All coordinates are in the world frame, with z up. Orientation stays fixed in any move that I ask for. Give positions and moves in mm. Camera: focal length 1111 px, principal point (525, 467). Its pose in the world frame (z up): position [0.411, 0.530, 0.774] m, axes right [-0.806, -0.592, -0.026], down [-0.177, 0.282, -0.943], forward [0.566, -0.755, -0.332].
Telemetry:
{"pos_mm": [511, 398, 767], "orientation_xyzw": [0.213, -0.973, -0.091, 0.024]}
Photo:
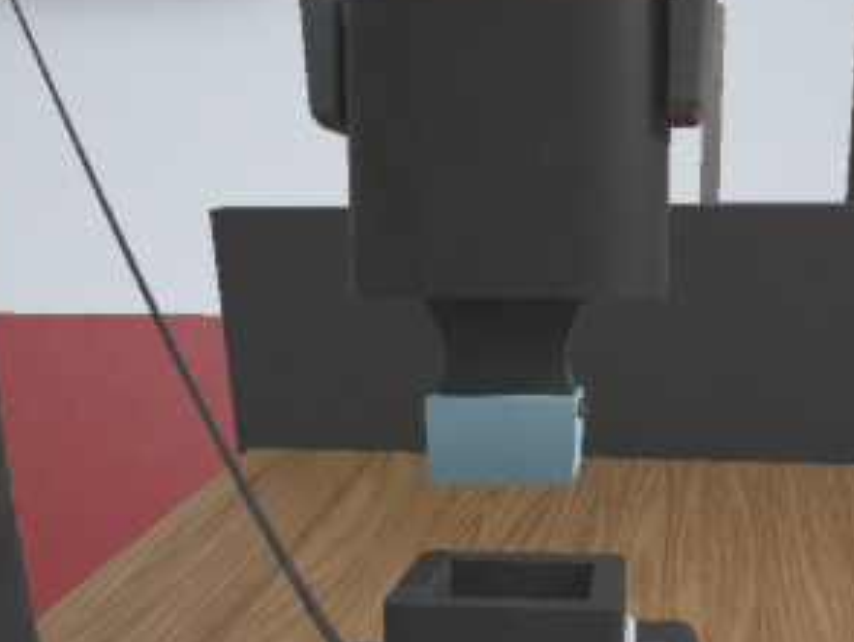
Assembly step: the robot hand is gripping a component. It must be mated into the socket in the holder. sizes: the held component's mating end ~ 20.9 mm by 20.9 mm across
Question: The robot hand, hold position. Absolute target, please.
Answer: [511, 398, 767]
